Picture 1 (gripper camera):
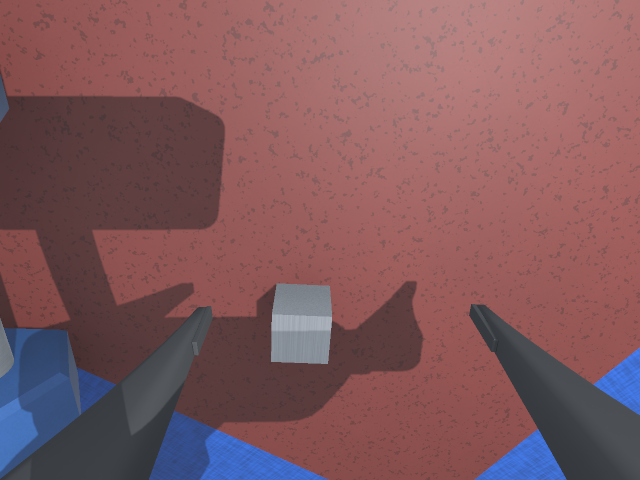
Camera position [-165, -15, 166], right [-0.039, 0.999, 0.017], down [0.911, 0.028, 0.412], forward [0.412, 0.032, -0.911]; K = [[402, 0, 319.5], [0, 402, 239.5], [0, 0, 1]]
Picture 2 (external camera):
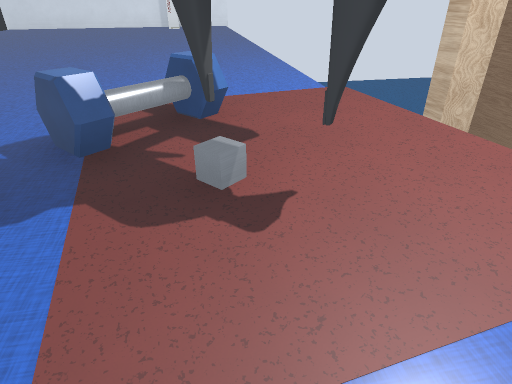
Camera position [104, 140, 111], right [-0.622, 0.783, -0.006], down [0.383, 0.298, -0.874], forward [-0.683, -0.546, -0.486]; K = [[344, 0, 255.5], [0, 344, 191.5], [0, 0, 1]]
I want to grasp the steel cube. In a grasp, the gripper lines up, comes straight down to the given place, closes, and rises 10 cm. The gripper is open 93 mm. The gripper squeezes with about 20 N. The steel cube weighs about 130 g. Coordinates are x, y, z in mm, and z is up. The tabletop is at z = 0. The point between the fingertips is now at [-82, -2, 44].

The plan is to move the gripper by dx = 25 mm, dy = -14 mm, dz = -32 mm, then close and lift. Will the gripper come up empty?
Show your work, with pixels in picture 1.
Open fingertips: [201, 316] and [403, 314]
Their height above the table: 12 mm
Way in: clear.
The fingers overlap it by 13 mm from their tips.
Width at the pads: 25 mm
Once gripped, the pads press on it head-on.
Weight: about 130 g
Center of mass: [301, 322], 4 mm horizontally from the middle of where it's gripped
The pads can hold that.
Answer: No.
